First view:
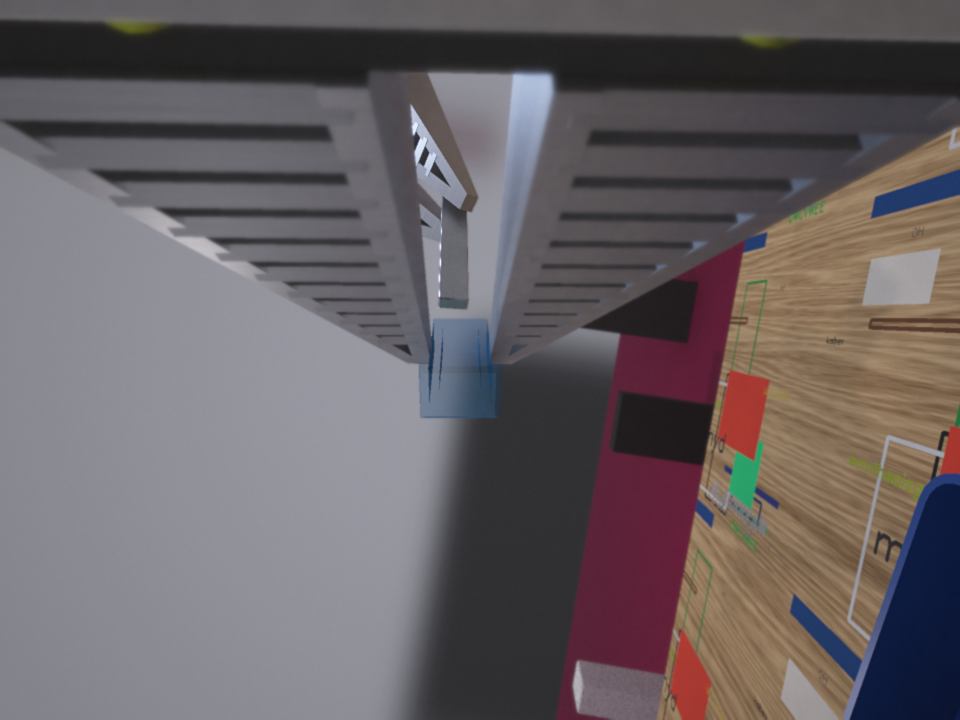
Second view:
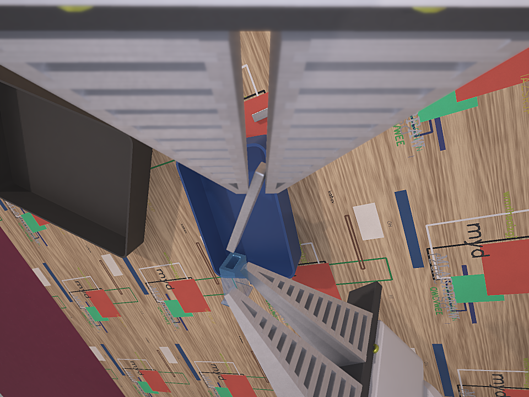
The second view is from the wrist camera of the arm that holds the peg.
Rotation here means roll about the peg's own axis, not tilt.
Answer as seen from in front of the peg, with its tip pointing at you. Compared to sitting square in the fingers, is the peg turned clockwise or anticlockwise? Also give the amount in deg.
anticlockwise, 20 degrees
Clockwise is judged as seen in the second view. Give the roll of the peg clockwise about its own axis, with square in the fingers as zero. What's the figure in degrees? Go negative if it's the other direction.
20
